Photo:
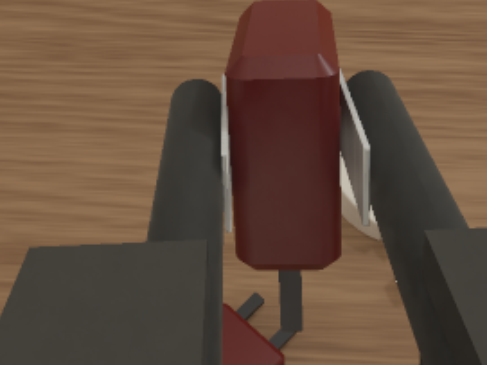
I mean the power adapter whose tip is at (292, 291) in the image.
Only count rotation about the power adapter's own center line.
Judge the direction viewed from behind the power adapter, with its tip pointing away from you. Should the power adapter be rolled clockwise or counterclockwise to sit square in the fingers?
counterclockwise
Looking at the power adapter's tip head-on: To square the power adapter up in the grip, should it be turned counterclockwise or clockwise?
clockwise
